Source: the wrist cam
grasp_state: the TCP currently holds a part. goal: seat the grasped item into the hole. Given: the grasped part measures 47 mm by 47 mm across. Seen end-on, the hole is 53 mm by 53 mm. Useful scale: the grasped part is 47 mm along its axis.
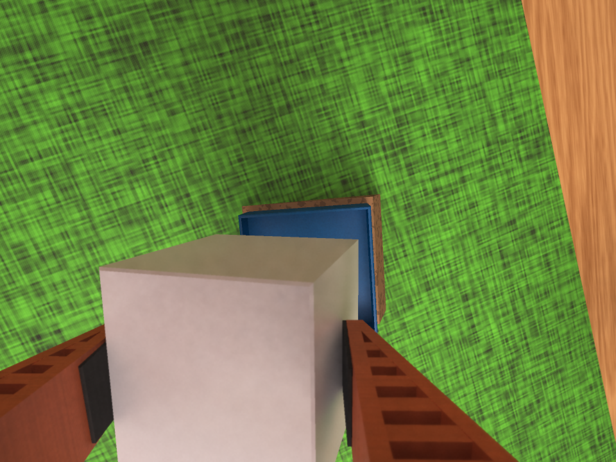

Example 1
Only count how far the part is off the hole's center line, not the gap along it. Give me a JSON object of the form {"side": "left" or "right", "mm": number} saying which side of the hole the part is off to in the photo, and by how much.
{"side": "left", "mm": 4.3}
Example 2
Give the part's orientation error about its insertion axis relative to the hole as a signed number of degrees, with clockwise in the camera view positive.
3.7°
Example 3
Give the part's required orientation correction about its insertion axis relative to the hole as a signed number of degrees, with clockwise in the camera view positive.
-3.7°
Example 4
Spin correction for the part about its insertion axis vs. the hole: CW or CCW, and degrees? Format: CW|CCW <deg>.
CCW 3.7
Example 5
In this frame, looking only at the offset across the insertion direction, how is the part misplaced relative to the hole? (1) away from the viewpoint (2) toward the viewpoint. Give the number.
1
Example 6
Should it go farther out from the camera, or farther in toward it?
Farther in toward the camera, 1.8 mm.
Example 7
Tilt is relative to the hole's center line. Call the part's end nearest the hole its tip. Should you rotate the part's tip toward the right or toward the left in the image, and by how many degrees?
Toward the left, 12.4°
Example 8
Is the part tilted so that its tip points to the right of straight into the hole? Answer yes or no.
yes
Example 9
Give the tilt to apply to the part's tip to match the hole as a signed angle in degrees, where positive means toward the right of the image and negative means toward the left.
-12.4°
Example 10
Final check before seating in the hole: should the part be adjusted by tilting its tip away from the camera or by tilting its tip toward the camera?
It should be adjusted by tilting its tip 4.5° away from the camera.
